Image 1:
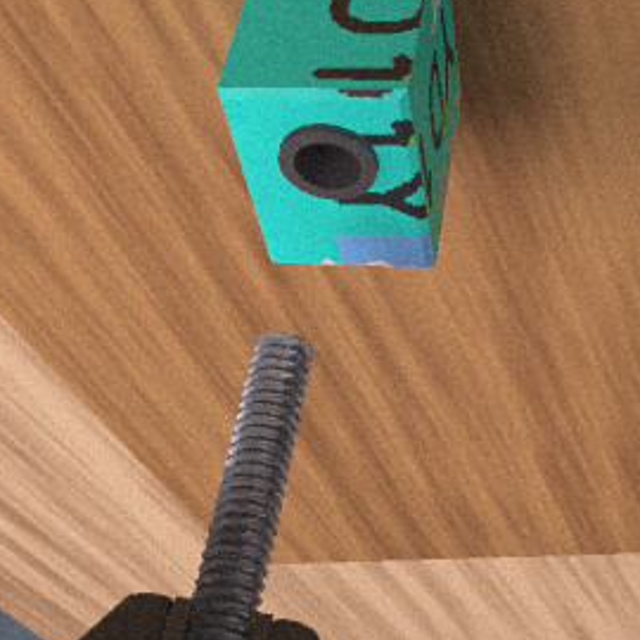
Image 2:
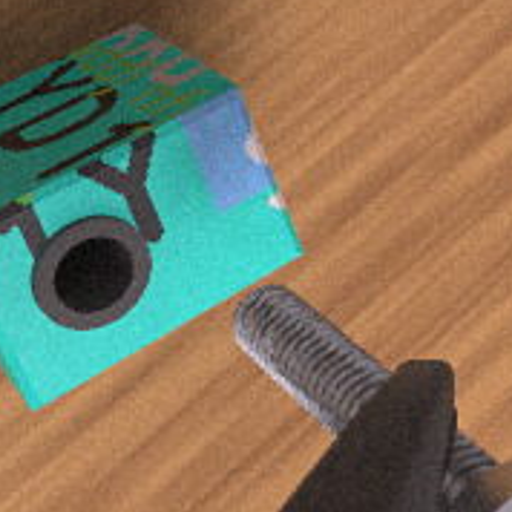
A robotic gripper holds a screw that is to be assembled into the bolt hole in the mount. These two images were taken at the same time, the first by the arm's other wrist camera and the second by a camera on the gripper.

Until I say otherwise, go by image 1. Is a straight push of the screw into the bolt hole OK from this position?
Not yet. Shift the screw 11.4 mm nearer to the camera. Then push it straight in.
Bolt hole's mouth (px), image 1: (327,166)
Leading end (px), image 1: (285,347)
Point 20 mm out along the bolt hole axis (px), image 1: (299,287)
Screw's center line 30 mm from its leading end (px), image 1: (234,566)
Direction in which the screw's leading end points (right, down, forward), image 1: [0.13, -0.76, 0.64]
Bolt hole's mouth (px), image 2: (94,274)
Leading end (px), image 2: (264,316)
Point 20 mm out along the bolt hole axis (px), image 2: (155,339)
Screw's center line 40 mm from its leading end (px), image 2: (447,478)
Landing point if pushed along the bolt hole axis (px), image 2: (191,251)
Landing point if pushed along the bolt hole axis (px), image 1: (315,218)
